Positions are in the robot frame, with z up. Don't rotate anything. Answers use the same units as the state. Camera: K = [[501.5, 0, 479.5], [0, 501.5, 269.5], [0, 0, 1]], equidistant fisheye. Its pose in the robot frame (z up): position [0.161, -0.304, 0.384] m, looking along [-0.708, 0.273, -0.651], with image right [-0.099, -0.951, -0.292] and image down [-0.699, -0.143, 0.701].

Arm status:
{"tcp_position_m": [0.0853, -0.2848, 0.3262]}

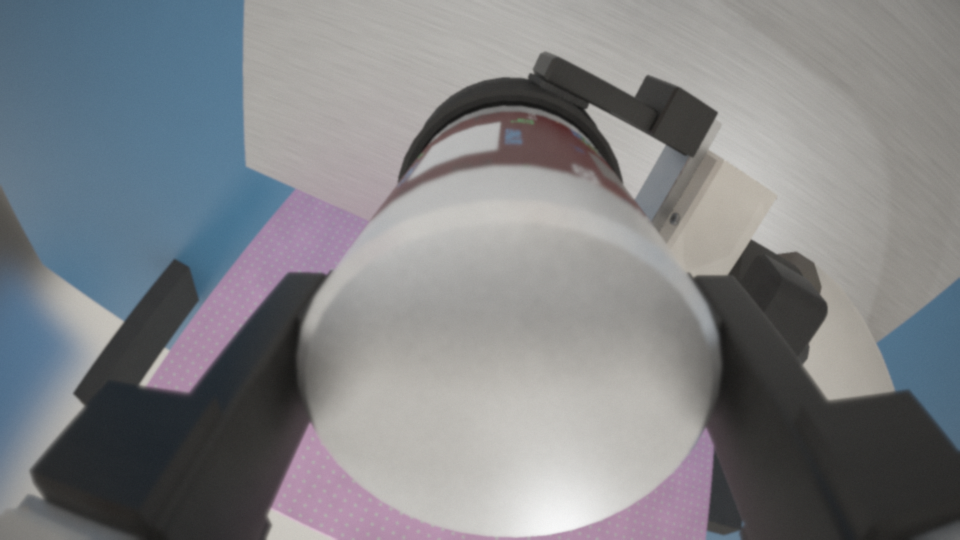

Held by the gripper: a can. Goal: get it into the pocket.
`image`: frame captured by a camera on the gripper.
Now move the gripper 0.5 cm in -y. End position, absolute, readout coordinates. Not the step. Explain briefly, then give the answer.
Now at [0.0853, -0.2848, 0.3262]
Move by [0.0000, -0.0050, 0.0000]
x: 0.0853 + 0.0000 = 0.0853
y: -0.2848 - 0.0050 = -0.2898
z: 0.3262 + 0.0000 = 0.3262
Answer: [0.0853, -0.2898, 0.3262]
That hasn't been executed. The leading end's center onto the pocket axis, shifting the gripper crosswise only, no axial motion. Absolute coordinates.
[0.0858, -0.2847, 0.3260]
